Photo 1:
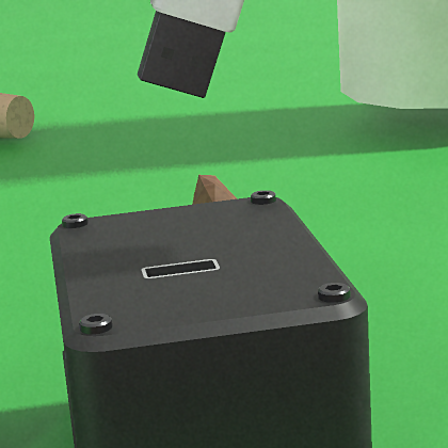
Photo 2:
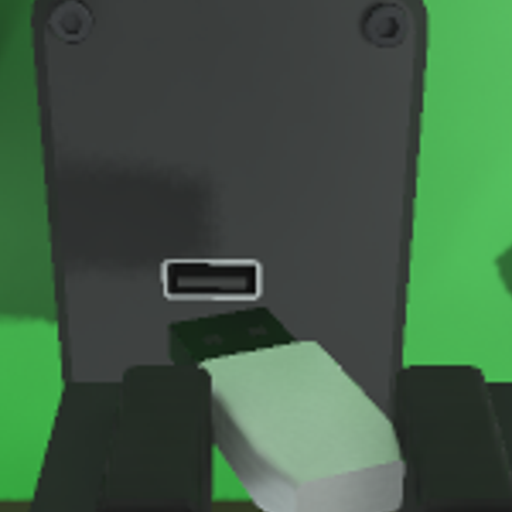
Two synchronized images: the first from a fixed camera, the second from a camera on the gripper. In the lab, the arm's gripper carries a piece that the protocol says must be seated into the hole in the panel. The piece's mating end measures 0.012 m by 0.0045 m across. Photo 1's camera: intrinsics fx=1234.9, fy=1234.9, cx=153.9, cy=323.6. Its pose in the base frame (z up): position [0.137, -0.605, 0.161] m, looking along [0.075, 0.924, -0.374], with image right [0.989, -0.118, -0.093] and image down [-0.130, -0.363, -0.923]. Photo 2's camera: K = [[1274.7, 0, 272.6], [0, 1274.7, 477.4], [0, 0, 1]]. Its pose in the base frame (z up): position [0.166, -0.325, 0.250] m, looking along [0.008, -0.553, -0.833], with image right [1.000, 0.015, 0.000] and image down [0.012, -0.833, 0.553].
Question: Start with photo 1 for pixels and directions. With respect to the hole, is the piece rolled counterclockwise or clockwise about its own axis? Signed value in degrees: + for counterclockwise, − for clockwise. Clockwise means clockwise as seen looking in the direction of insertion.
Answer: 1

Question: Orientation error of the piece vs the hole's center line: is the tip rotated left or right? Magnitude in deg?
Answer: 22° left

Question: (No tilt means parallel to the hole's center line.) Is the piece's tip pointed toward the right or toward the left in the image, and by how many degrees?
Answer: Toward the left, 22°

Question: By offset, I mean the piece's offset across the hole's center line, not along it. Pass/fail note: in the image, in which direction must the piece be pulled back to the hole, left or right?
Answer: Left

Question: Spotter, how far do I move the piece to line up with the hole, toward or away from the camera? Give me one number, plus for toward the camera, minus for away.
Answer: +7.8 mm

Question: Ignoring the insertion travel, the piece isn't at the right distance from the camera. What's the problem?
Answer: It's too far from the camera.

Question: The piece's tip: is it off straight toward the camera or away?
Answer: Toward, by 2°.

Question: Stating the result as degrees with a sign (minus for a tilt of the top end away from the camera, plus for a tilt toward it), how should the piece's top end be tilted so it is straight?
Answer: +2°

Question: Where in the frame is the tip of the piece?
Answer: (170, 87)

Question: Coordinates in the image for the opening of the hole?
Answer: (180, 268)

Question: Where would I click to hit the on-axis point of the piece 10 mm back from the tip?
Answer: (187, 31)

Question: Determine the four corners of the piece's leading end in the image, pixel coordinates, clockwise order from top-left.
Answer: (136, 75), (200, 93), (205, 99), (139, 80)

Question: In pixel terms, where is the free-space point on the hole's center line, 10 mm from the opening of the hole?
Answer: (175, 214)

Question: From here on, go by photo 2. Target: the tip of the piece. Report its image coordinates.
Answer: (217, 331)

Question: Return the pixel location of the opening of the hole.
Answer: (211, 279)

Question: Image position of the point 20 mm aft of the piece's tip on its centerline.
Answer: (285, 415)

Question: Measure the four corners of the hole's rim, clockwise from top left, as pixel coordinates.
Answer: (166, 262), (256, 264), (256, 295), (167, 294)

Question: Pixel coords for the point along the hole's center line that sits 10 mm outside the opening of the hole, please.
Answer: (208, 311)

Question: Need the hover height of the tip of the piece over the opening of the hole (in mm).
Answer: 30.7

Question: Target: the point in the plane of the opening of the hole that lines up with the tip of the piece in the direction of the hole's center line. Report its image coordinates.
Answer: (225, 227)

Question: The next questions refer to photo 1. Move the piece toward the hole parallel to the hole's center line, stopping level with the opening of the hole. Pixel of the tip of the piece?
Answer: (185, 254)
